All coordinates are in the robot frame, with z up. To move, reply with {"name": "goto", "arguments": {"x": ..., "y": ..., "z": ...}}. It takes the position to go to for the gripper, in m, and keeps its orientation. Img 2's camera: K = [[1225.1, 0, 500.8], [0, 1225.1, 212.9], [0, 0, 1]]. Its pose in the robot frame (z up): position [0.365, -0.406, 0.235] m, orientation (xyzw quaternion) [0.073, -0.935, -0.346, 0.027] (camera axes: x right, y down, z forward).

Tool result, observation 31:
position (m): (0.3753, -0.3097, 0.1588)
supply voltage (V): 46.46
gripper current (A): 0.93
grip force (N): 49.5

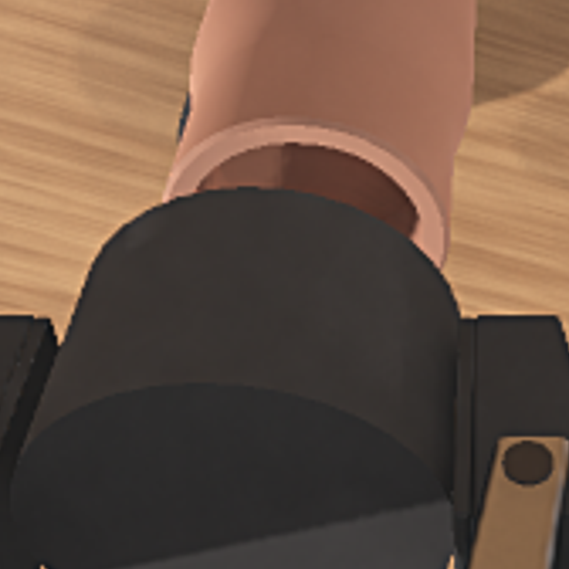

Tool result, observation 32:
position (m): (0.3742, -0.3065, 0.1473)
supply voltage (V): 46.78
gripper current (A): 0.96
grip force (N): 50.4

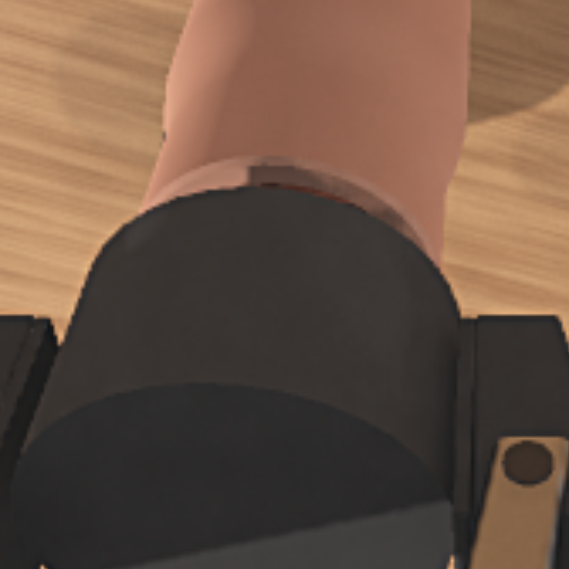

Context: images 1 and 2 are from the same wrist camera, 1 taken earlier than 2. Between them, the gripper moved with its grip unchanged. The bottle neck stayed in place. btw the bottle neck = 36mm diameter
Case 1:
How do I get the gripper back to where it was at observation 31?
{"name": "goto", "arguments": {"x": 0.3753, "y": -0.3097, "z": 0.1588}}
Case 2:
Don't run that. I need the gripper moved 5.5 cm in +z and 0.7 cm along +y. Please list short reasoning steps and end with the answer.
Now at (0.3742, -0.3065, 0.1473)
Move by (0.0000, 0.0070, 0.0550)
x: 0.3742 + 0.0000 = 0.3742
y: -0.3065 + 0.0070 = -0.2995
z: 0.1473 + 0.0550 = 0.2023
So: {"name": "goto", "arguments": {"x": 0.3742, "y": -0.2995, "z": 0.2023}}
